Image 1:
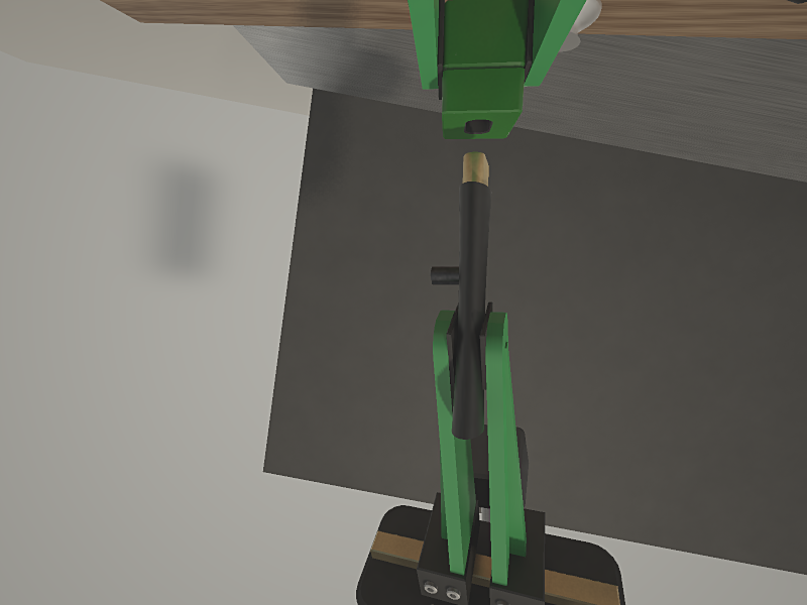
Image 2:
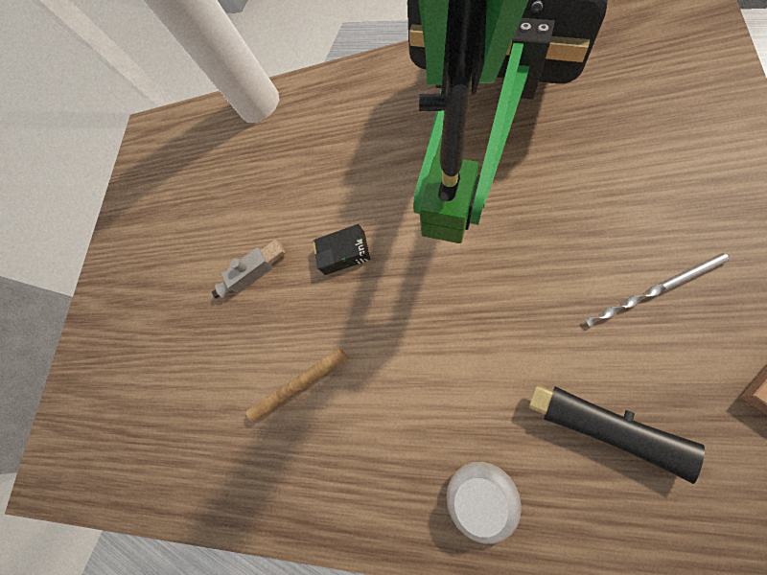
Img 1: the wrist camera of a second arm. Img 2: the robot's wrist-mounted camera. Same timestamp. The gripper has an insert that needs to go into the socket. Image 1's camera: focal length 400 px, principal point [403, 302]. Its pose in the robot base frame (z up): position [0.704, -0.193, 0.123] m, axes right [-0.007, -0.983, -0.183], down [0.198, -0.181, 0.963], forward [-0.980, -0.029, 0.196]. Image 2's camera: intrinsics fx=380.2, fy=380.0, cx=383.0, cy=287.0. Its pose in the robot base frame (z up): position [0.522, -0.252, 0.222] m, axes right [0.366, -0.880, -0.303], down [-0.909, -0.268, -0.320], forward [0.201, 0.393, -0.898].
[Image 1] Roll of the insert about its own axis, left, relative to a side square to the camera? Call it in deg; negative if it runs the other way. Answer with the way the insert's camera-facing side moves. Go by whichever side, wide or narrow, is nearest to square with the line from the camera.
9
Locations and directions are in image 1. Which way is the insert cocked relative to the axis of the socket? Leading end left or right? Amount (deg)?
0°
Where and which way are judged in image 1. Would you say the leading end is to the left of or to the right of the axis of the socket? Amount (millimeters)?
0.0 mm
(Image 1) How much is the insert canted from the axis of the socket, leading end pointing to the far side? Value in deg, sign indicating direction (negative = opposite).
9
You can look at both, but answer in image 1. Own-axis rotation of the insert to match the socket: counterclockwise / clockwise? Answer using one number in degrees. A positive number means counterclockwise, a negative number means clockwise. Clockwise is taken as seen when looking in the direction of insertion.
-13
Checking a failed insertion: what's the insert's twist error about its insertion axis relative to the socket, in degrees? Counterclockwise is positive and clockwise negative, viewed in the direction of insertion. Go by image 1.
13°
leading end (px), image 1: [476, 160]
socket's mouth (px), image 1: [477, 127]
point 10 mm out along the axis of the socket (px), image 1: [476, 168]
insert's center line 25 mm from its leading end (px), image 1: [473, 257]
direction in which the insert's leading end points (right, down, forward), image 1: [0.03, -1.00, 0.00]
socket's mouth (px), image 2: [449, 185]
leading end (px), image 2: [449, 173]
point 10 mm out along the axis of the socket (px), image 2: [449, 170]
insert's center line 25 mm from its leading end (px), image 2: [455, 115]
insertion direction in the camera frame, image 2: [0.13, 0.30, 0.94]
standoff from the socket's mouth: 8.0 mm
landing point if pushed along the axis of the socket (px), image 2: [449, 186]
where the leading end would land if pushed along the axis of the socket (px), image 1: [477, 127]
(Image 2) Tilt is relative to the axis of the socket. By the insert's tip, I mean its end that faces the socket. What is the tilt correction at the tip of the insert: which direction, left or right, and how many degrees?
Right, 2°
